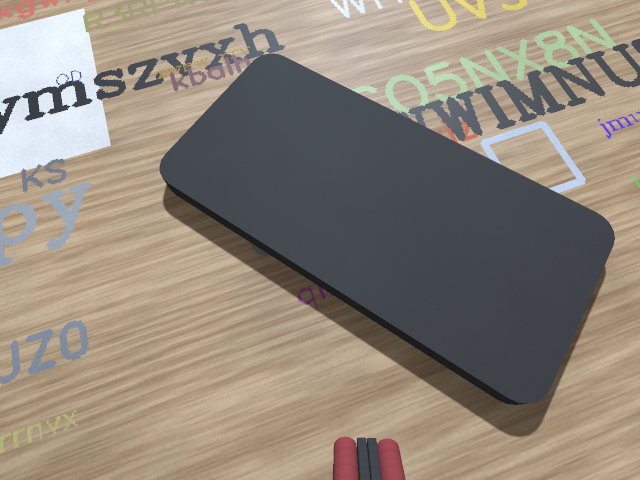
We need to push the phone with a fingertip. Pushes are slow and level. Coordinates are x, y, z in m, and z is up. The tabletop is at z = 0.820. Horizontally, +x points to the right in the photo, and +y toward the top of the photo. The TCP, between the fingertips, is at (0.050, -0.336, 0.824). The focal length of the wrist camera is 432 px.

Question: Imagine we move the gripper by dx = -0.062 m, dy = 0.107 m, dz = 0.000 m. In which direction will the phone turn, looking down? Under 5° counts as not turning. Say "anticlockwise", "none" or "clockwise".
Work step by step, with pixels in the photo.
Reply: The push goes from (365, 458) to (187, 138).
In the photo, it goes mostly up.
The center of mass is at (374, 203).
The push's line passes left of the center of mass.
Pushing up, left of the center of mass, turns it clockwise.
Answer: clockwise
